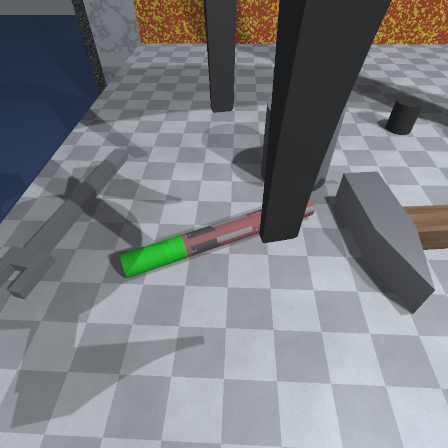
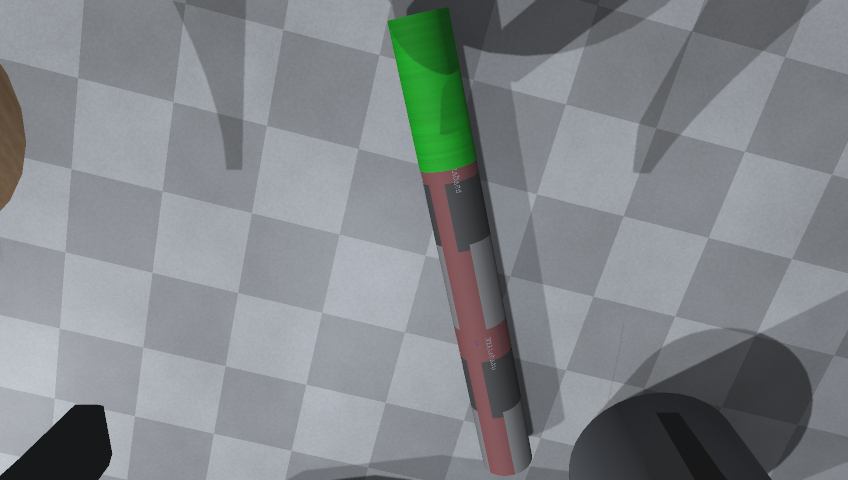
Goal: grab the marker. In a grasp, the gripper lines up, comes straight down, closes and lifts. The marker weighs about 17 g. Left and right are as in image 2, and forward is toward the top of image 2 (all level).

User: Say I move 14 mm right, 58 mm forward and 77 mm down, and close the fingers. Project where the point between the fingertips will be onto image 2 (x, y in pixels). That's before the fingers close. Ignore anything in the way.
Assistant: (446, 79)

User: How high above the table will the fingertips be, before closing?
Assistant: 5 mm

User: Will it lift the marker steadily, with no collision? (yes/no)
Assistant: yes

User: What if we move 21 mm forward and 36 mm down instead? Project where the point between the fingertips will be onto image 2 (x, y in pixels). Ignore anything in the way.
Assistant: (387, 260)

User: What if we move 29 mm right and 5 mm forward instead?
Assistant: (537, 412)
